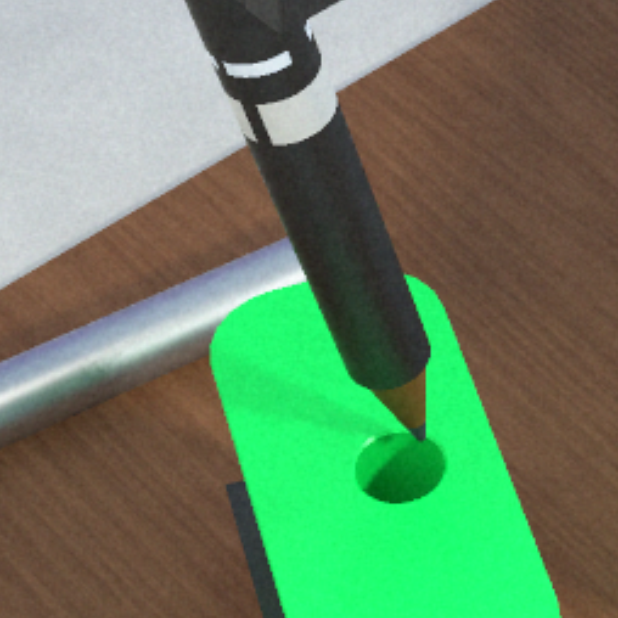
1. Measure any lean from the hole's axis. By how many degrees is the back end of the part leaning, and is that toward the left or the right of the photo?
7.7°, toward the left.
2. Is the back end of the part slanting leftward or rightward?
It slants leftward.
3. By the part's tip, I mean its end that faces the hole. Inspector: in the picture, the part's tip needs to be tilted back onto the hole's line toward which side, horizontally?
Left
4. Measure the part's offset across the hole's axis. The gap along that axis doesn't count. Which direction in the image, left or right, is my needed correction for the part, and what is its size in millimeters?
Left, 3.5 mm
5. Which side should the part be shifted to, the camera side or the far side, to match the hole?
The camera side, 2.6 mm.
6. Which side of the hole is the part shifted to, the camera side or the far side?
The far side, 2.6 mm.
